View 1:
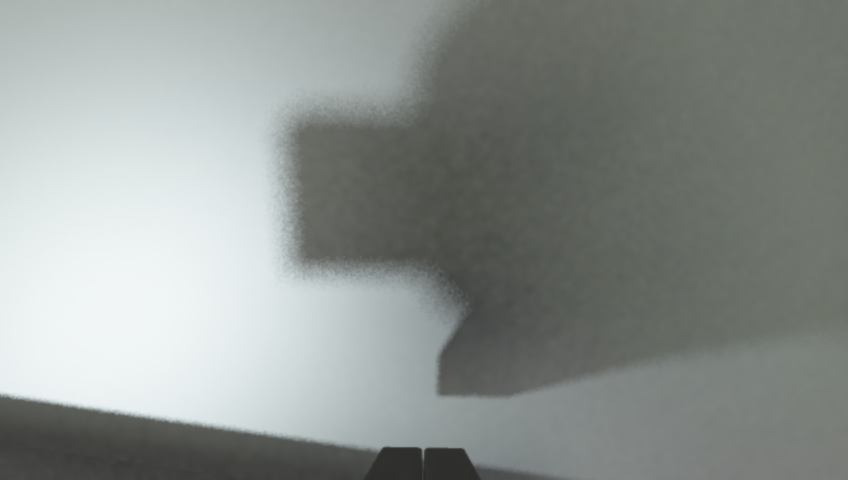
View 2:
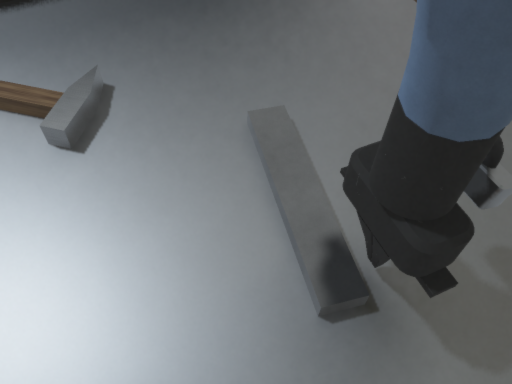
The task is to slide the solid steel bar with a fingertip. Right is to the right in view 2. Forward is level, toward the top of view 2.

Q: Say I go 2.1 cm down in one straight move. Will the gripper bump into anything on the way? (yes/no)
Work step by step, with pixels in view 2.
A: Path of the gripper's tip: (374, 261) to (368, 272)
Height above the table: 1.3 cm to -0.8 cm
After 1.3 cm, a finger hits the table at (376, 271).
Answer: yes
